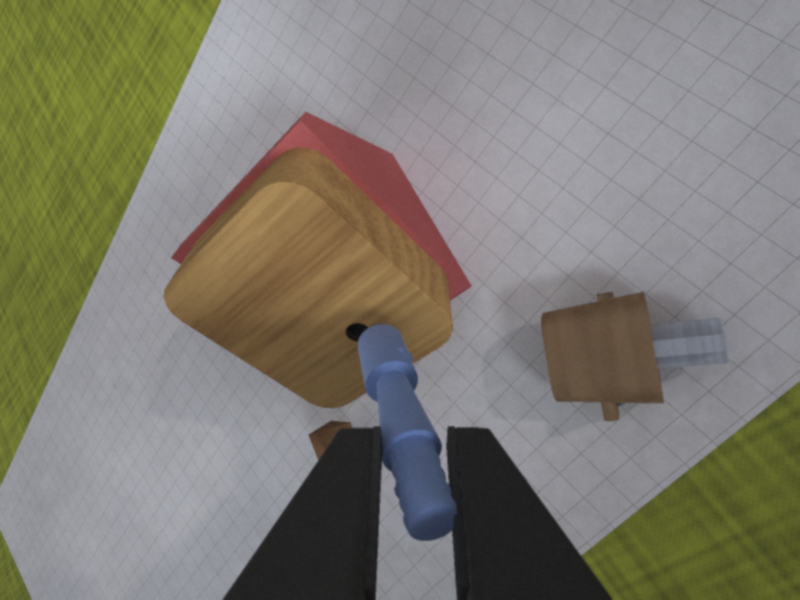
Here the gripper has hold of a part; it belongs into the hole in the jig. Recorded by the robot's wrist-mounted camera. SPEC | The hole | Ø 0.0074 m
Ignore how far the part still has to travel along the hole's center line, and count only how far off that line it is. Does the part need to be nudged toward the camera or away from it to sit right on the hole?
Away from it
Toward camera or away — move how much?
4.8 mm away from the camera.
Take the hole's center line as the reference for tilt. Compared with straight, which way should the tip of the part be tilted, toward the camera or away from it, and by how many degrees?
Toward the camera, 11°
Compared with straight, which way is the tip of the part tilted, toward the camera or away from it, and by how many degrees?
Away from the camera, 11°
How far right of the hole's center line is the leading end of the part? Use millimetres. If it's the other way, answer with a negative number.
5.5
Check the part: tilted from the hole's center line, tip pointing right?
no
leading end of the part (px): (377, 333)
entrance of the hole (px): (358, 332)
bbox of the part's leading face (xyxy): [364, 322, 389, 344]
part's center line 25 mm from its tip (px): (394, 392)
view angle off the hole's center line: 43°
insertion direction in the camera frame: [0.01, -0.62, 0.78]
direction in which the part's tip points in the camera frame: [-0.20, -0.48, 0.86]
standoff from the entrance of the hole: 4.8 mm
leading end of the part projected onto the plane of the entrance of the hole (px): (378, 321)
